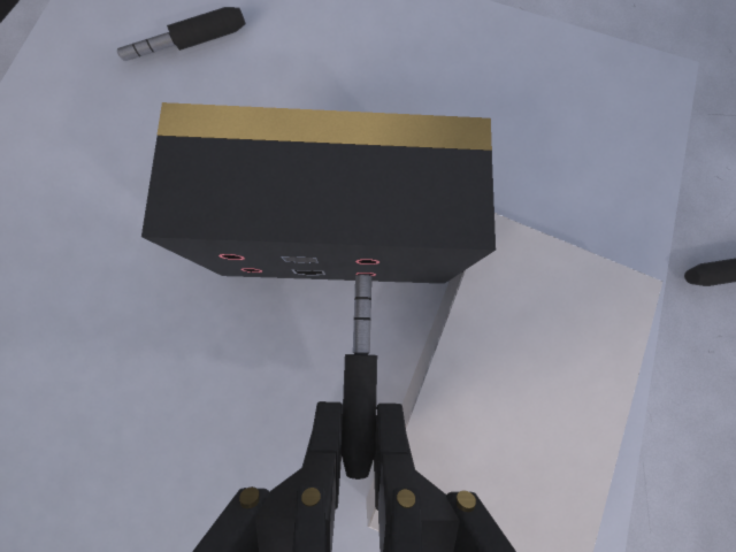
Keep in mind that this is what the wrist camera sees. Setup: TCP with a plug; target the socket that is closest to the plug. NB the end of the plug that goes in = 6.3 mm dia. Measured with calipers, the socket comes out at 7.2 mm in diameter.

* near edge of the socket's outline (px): [367, 259]
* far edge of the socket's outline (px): [367, 263]
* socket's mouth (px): [367, 261]
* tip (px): [363, 274]
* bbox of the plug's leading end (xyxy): [358, 273, 369, 275]
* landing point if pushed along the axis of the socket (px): [364, 261]
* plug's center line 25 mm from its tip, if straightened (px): [361, 341]

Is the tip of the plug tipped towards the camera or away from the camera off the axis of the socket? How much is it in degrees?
0.0°

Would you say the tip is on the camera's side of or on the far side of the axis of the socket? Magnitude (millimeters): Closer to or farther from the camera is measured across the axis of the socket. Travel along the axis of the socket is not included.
0.6 mm to the camera's side
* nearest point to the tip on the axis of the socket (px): [367, 274]
